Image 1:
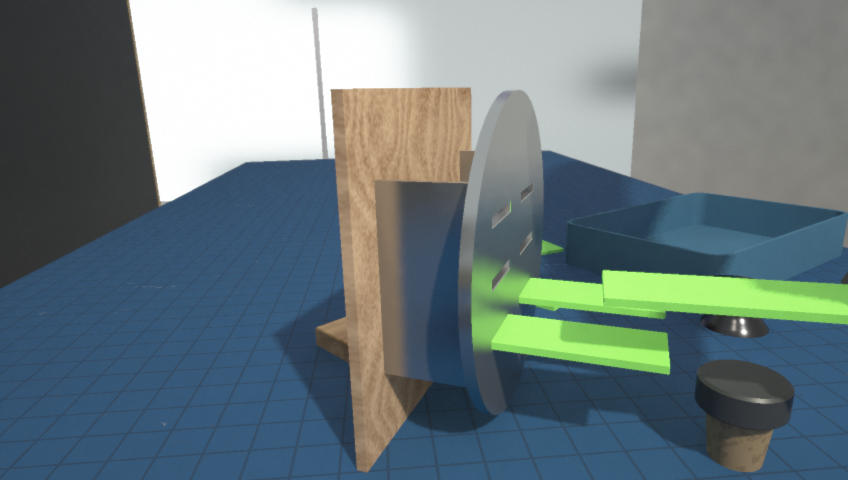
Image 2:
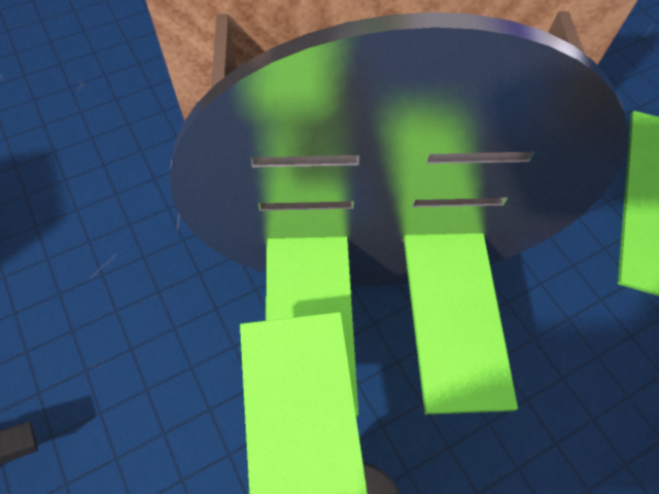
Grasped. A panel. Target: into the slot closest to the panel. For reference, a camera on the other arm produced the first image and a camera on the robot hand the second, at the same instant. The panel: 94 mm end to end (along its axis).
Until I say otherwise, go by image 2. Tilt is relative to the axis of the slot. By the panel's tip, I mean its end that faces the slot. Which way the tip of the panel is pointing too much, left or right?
It points too much to the left.

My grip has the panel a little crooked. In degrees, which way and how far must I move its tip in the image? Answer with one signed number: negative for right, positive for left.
-5°

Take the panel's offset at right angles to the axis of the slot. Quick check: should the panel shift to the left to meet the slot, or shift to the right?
It should shift to the right.
